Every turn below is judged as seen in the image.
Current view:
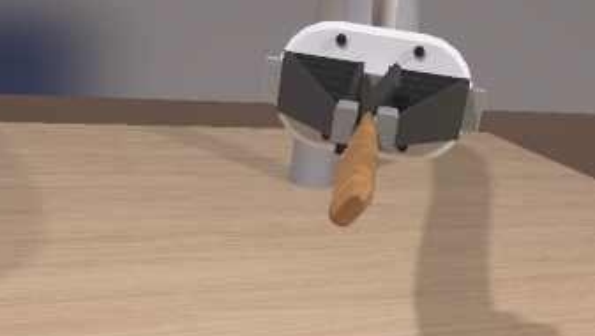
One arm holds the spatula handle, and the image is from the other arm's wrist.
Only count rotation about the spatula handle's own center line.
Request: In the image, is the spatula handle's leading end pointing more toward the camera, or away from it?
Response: Toward

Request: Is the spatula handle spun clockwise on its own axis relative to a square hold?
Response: Yes
